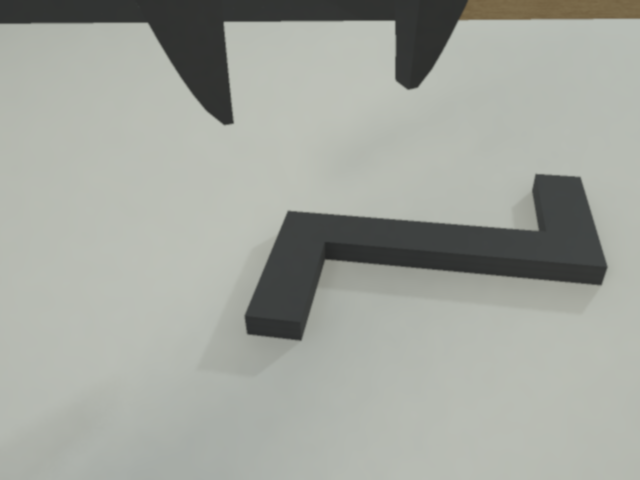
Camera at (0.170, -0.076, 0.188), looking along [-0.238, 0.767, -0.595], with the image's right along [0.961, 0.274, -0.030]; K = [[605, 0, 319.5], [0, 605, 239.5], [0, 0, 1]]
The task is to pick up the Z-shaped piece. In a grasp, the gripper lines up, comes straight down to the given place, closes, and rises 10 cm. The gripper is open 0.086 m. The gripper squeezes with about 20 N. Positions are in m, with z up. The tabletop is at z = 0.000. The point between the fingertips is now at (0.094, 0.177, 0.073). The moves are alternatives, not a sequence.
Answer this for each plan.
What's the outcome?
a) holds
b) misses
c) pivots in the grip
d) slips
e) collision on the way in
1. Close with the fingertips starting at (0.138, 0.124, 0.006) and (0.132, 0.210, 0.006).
a
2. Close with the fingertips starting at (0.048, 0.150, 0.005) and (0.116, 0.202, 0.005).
d
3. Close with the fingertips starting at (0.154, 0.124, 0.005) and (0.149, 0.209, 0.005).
a
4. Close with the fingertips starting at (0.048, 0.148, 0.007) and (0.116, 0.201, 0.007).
d
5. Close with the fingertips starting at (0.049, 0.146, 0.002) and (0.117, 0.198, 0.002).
d
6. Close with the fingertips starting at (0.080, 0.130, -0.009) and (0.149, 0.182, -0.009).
e
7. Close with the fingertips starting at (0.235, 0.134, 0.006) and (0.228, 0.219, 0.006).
e
